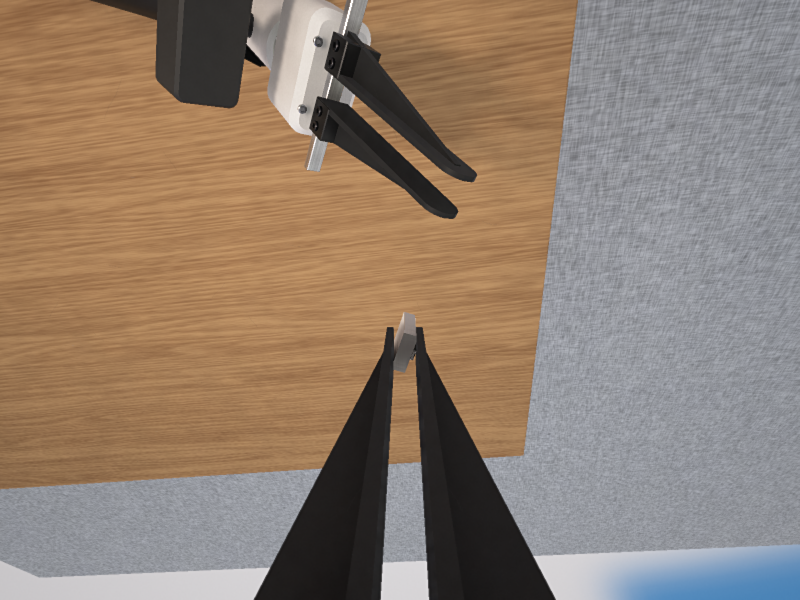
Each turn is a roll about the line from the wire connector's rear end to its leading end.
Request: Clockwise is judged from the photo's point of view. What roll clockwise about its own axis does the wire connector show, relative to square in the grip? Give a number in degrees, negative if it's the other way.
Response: 18
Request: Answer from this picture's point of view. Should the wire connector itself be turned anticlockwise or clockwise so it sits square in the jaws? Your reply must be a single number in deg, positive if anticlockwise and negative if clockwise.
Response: 18
